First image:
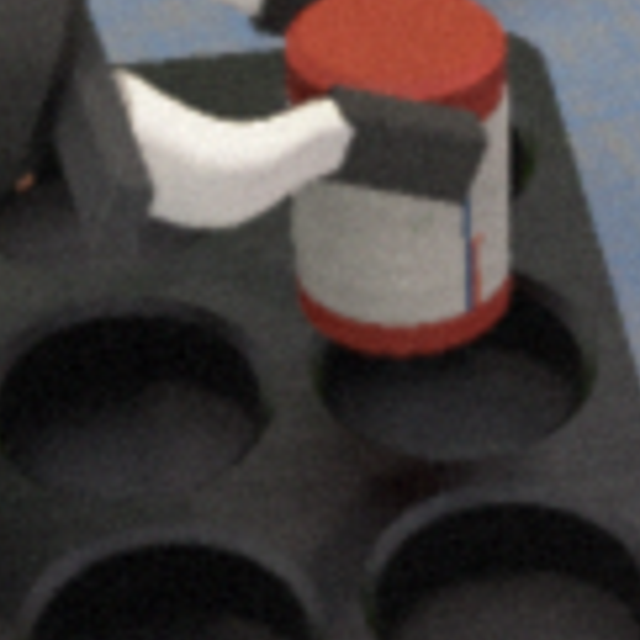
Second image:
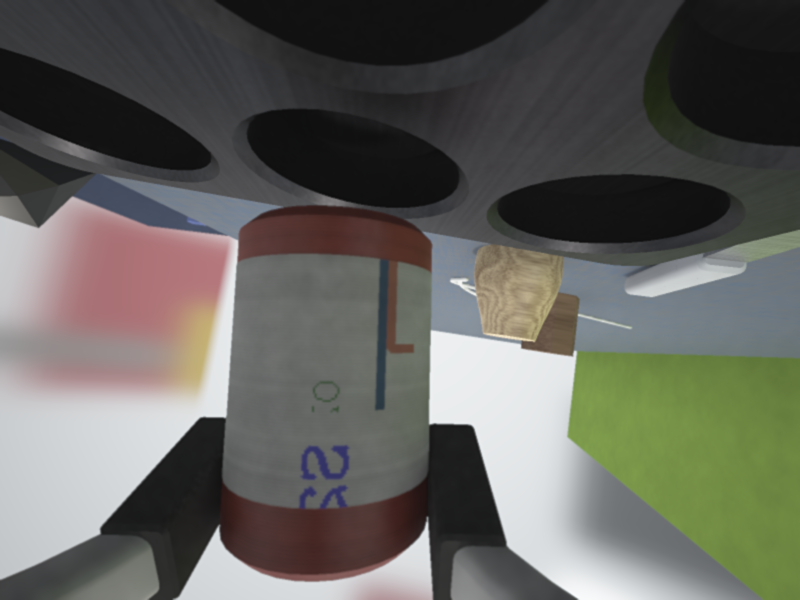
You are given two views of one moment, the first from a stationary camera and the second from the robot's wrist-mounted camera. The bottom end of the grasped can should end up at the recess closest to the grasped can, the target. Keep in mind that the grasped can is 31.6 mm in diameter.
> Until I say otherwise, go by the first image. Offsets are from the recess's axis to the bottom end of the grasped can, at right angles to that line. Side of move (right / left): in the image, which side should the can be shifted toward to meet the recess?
Right
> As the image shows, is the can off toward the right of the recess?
No
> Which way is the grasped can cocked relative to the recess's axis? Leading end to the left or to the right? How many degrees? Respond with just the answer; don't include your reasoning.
Right, 1 degree
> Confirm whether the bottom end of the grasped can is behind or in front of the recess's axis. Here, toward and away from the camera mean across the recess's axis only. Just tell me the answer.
In front
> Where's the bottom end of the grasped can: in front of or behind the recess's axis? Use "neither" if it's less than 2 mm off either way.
neither
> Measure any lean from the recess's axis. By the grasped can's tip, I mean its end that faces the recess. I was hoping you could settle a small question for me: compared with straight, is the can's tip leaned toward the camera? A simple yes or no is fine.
Yes
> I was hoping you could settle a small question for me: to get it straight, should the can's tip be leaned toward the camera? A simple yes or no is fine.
No
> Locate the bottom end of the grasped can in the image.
(404, 301)
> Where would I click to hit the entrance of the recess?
(453, 357)
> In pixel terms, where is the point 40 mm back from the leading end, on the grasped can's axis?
(396, 75)
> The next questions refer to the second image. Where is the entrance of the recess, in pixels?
(354, 179)
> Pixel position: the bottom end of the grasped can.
(339, 232)
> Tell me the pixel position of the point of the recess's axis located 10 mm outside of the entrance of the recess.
(345, 228)
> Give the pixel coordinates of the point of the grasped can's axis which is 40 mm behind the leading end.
(329, 475)
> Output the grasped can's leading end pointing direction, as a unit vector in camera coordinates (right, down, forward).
[0.03, -1.00, 0.09]
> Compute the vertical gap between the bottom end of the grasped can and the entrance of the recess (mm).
12.8 mm
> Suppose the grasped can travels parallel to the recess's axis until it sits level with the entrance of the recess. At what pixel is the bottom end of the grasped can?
(352, 161)
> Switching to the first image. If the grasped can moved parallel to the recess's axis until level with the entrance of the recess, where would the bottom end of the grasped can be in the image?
(404, 363)
